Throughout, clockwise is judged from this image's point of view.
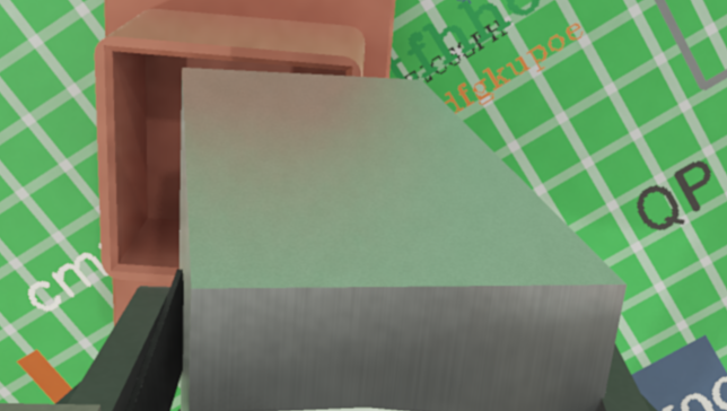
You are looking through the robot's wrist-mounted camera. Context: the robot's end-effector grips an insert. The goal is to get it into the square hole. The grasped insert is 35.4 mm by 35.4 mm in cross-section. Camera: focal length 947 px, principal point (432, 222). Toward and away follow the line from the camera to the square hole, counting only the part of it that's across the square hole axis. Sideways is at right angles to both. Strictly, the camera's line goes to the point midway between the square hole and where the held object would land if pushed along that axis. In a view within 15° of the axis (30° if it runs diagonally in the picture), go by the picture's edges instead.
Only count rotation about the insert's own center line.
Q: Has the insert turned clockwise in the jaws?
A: yes
